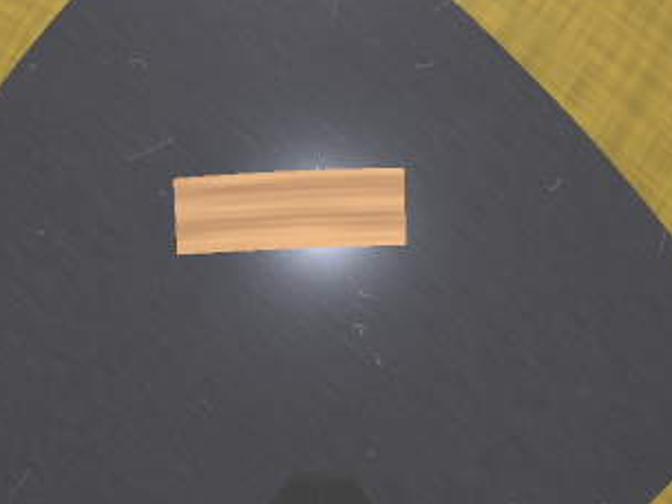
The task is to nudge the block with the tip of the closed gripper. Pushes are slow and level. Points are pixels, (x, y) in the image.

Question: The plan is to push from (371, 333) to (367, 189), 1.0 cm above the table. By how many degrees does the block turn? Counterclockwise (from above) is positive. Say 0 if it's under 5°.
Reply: 28
